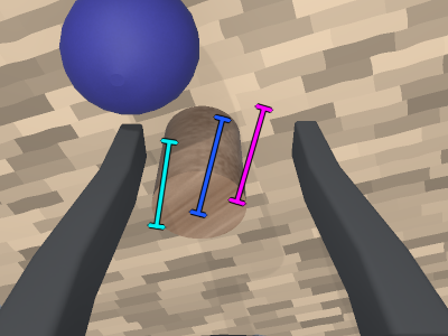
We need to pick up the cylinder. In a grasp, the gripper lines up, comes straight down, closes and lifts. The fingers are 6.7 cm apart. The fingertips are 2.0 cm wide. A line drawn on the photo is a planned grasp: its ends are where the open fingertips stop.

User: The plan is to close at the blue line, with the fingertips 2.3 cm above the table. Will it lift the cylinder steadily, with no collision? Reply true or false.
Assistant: true
